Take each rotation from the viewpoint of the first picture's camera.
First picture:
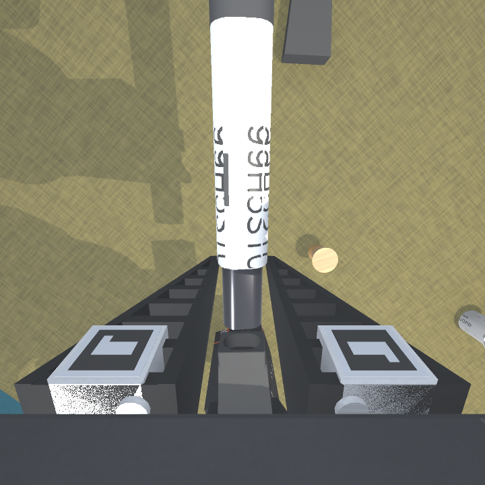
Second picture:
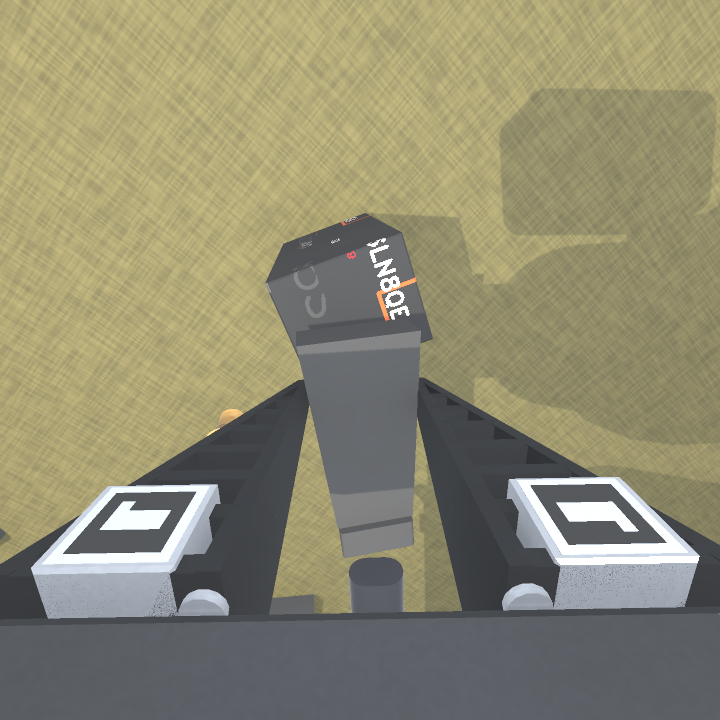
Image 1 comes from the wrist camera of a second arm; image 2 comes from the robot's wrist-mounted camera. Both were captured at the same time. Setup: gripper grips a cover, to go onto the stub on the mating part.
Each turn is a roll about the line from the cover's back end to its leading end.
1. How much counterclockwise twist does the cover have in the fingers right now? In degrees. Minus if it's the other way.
-9
